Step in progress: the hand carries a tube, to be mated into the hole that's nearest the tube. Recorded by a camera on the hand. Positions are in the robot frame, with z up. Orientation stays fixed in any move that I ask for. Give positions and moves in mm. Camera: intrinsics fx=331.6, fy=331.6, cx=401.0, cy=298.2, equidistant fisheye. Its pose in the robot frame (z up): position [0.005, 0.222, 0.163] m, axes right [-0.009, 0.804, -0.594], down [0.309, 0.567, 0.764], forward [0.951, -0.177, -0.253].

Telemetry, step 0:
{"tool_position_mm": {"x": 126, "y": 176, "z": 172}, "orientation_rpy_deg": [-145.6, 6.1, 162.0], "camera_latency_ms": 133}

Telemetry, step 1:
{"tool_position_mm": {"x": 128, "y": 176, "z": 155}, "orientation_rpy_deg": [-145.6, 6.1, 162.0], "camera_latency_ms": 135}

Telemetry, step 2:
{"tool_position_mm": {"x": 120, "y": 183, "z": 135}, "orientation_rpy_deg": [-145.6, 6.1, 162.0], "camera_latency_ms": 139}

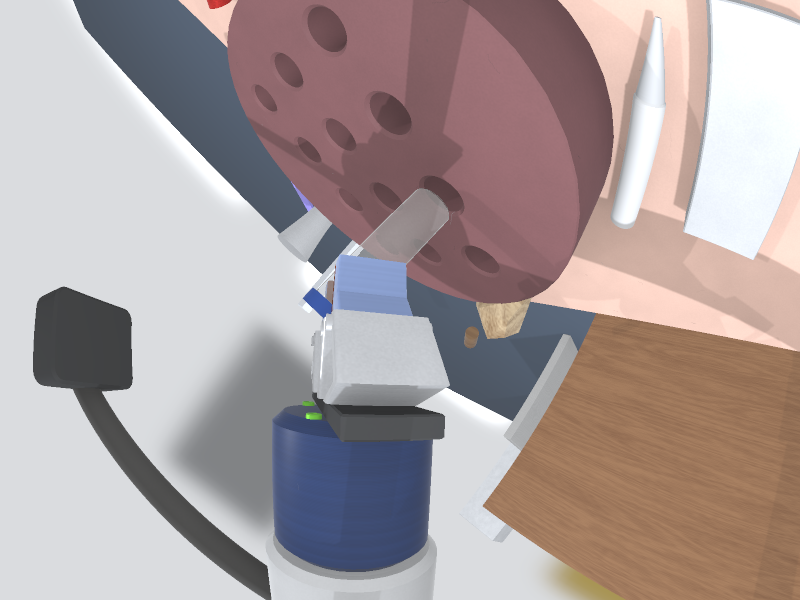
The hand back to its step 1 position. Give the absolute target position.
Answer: {"x": 128, "y": 176, "z": 155}
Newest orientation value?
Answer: [-145.6, 6.1, 162.0]
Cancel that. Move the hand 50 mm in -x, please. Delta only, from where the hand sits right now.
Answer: {"x": -50, "y": 0, "z": 0}
